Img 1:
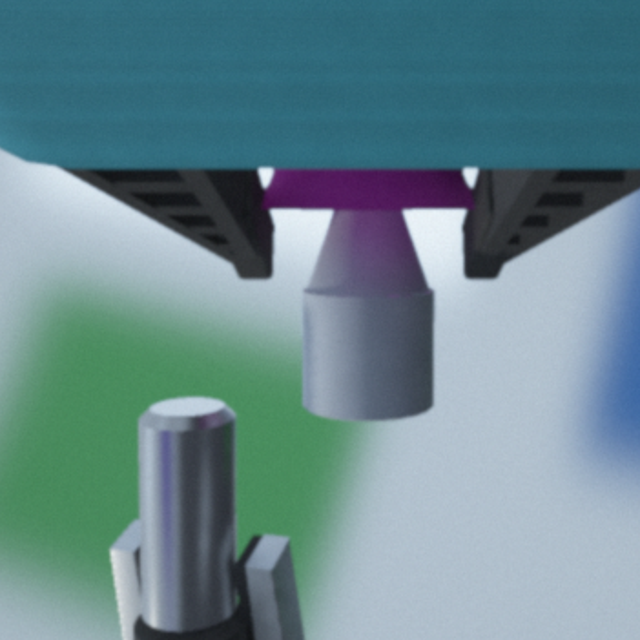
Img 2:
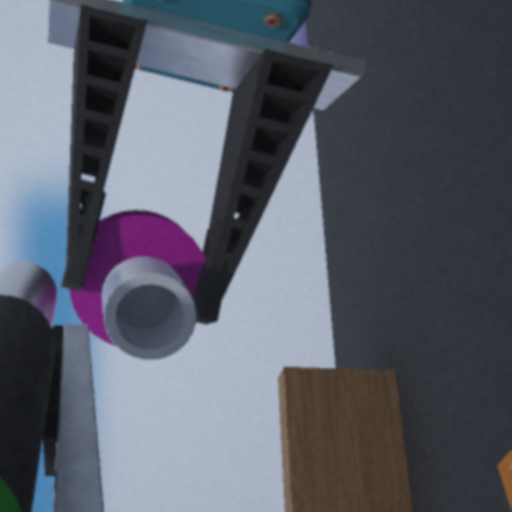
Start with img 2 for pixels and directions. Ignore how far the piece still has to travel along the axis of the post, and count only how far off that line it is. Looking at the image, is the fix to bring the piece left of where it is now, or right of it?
The fix is to bring it left.
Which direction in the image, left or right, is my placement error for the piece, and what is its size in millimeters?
Right, 31.9 mm
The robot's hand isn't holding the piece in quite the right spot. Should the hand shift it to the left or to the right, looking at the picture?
It should shift it to the left.
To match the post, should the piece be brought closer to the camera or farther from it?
Closer
